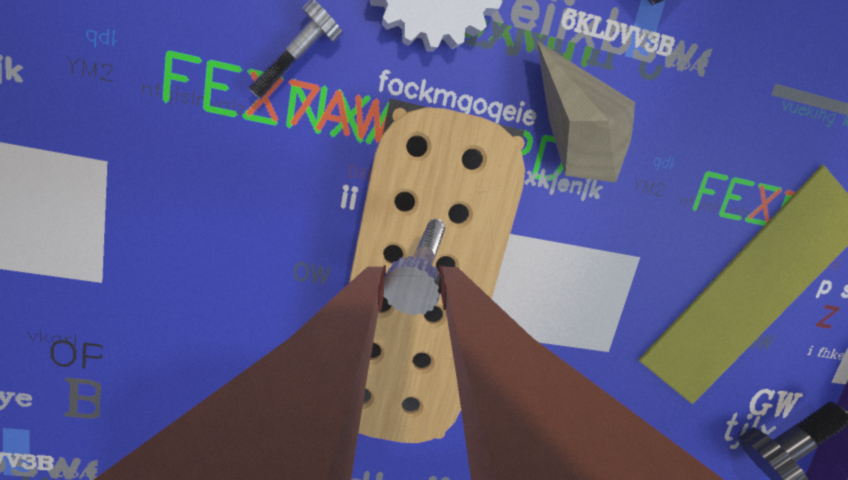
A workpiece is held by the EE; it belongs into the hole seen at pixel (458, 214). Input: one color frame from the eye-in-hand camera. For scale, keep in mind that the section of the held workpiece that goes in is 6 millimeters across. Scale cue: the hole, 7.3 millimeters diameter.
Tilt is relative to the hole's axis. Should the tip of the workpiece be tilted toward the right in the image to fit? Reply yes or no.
no

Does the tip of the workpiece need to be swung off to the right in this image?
No.

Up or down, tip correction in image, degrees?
Down 14°

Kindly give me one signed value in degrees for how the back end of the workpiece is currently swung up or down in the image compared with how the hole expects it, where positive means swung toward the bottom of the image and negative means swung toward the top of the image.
+14°

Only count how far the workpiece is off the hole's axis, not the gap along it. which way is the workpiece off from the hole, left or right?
left

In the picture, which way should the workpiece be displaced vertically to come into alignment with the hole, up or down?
Up
